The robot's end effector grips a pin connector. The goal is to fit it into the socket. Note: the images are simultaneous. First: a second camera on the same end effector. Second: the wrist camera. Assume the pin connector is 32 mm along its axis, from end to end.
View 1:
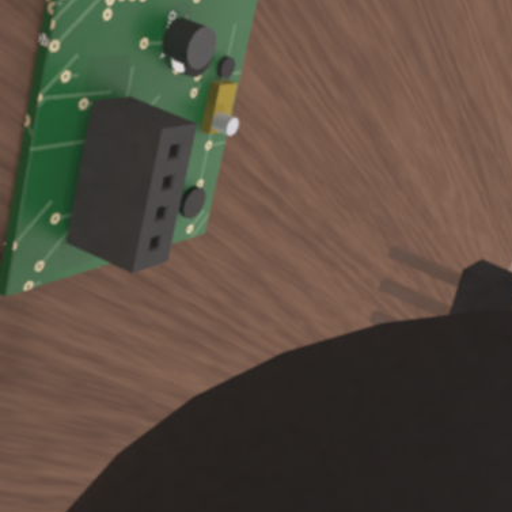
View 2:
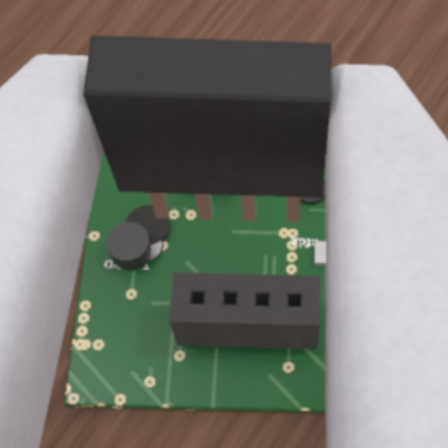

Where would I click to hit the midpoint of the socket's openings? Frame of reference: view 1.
[165, 198]

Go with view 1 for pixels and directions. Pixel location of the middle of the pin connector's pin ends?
[377, 299]

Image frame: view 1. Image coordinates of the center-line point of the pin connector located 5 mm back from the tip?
[408, 313]

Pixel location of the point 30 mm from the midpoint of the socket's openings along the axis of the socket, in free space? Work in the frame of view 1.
[333, 271]

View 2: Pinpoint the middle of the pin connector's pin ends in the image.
[228, 214]

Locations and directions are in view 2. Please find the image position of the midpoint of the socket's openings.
[245, 298]

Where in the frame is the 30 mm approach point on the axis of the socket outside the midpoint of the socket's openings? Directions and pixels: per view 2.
[236, 218]

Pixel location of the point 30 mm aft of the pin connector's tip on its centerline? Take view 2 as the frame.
[210, 77]

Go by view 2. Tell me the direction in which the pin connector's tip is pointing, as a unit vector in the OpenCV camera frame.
[-0.03, 0.41, 0.91]

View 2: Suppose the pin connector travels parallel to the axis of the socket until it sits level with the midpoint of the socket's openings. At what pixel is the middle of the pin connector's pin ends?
[242, 320]

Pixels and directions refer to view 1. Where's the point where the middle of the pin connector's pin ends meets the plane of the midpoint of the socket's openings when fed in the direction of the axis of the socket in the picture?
[149, 200]

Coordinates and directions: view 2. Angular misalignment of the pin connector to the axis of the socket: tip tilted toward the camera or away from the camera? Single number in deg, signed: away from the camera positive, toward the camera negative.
+1

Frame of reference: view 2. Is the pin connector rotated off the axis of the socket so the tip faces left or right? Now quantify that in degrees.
0°

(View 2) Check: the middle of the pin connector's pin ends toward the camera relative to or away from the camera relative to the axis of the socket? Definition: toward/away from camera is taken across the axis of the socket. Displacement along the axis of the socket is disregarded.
toward

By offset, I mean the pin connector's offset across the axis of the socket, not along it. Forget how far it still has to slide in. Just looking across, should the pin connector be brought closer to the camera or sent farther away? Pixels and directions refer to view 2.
farther away

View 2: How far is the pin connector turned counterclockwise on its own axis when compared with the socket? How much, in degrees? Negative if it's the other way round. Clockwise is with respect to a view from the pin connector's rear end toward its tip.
0

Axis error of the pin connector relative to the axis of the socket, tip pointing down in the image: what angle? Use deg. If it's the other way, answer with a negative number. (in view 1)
-1
